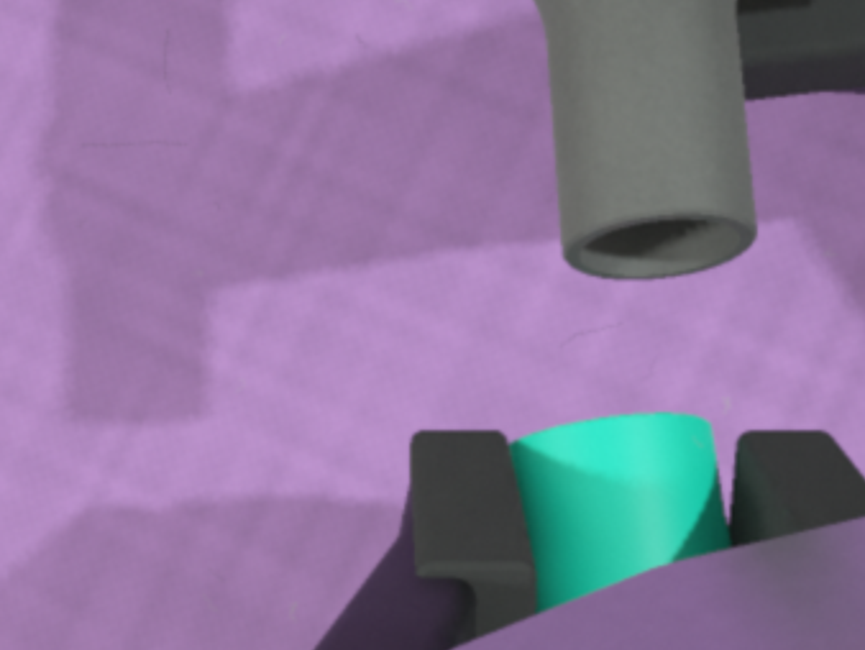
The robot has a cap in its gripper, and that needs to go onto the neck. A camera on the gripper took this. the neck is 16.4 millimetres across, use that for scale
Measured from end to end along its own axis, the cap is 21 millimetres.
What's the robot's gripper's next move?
Tilt the cap's rear end 3.8° to the left, pivoting on its leading end. Move the cap 6.5 mm to the right and 27.7 mm nearer to the camera. Then slide it straight on.

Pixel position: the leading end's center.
(603, 440)

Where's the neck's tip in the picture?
(659, 249)

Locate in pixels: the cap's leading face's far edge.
(606, 460)

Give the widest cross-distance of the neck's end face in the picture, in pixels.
196

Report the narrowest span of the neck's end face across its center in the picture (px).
66

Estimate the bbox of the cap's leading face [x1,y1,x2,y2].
[497, 411, 710, 465]

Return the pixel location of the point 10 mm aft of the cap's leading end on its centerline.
(617, 536)

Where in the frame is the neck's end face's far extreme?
(659, 280)

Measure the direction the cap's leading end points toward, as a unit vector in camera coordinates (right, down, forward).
[-0.11, -0.97, 0.19]

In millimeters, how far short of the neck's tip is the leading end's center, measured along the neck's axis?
9.9 mm

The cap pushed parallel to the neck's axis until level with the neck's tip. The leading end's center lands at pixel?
(596, 347)
